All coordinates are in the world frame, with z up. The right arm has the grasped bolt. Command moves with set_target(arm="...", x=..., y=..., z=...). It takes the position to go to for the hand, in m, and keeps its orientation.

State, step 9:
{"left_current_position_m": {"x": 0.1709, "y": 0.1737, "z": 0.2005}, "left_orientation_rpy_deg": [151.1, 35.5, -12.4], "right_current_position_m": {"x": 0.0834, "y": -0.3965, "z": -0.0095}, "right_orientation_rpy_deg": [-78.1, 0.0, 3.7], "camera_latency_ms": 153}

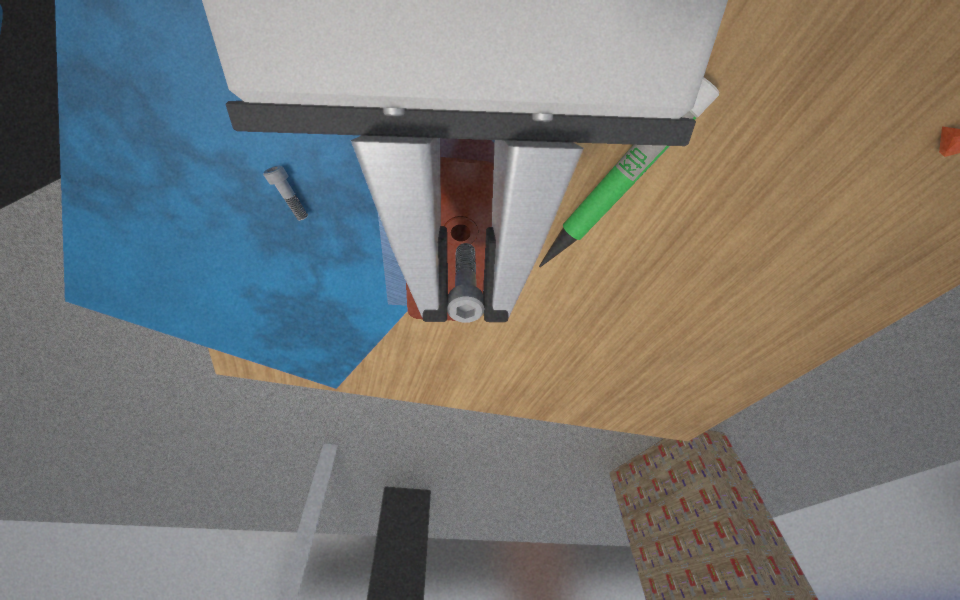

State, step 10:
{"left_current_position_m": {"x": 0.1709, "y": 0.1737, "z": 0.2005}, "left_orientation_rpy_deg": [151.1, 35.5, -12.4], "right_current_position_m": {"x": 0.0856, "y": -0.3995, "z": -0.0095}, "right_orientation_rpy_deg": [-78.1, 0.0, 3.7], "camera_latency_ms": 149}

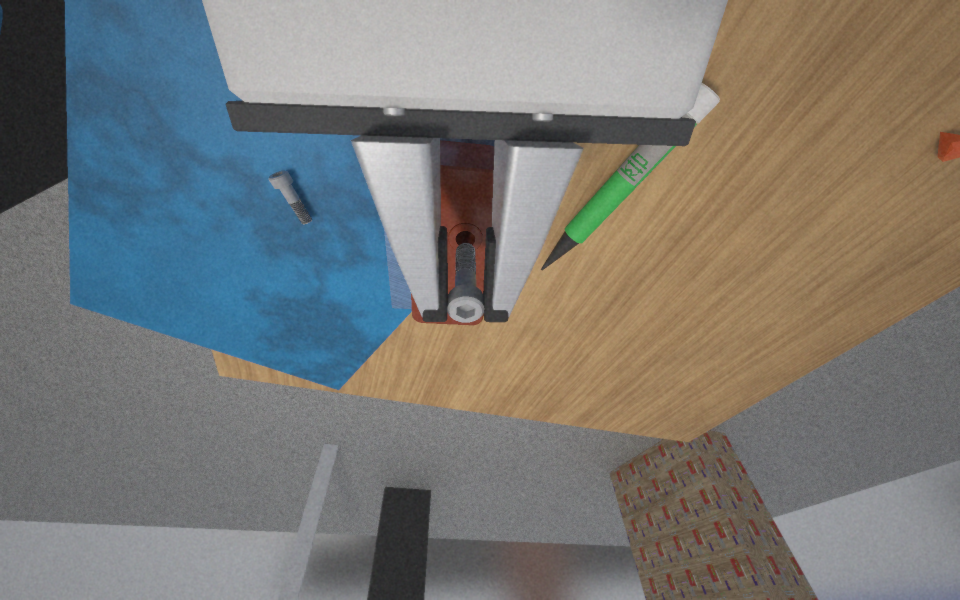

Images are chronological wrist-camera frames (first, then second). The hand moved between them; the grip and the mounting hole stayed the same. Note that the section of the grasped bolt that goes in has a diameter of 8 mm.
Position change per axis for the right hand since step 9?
{"x": 0.0022, "y": -0.0030, "z": 0.0000}
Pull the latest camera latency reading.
149 ms
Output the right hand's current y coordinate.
-0.3995 m
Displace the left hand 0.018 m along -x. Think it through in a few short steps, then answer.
Now at {"x": 0.1709, "y": 0.1737, "z": 0.2005}
Move by {"x": -0.0180, "y": 0.0000, "z": 0.0000}
x: 0.1709 - 0.0180 = 0.1529
y: 0.1737 + 0.0000 = 0.1737
z: 0.2005 + 0.0000 = 0.2005
So: set_target(arm="left", x=0.1529, y=0.1737, z=0.2005)
